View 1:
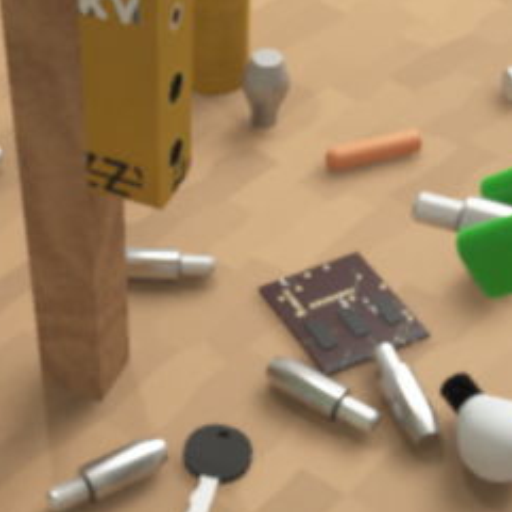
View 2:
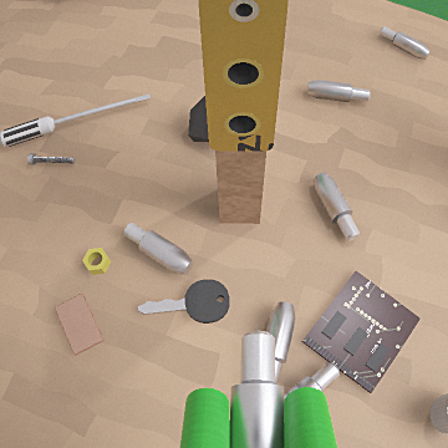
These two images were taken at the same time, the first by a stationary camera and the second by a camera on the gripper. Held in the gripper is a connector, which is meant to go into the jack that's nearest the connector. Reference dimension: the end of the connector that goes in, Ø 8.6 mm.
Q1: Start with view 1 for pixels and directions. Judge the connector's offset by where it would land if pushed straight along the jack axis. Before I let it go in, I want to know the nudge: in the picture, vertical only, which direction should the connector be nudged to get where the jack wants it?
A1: Down
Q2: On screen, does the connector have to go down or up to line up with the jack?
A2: Down
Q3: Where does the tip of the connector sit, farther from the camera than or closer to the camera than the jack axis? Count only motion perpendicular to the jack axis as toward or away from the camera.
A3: farther
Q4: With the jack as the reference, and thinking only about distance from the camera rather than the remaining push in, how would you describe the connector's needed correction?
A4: Closer to the camera
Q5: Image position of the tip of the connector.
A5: (415, 205)
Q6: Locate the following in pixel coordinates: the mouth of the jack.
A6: (175, 153)
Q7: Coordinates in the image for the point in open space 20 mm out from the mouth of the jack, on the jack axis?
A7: (239, 171)
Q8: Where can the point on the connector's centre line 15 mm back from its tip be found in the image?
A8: (468, 220)
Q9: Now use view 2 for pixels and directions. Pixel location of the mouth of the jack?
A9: (242, 124)
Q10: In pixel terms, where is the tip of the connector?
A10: (258, 334)
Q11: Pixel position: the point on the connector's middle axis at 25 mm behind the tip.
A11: (256, 432)
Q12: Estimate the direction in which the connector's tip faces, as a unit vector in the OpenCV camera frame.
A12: [0.03, -0.91, 0.41]
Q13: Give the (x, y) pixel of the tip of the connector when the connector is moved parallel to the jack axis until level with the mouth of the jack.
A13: (255, 121)
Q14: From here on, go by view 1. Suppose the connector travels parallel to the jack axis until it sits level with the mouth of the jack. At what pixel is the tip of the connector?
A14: (181, 140)
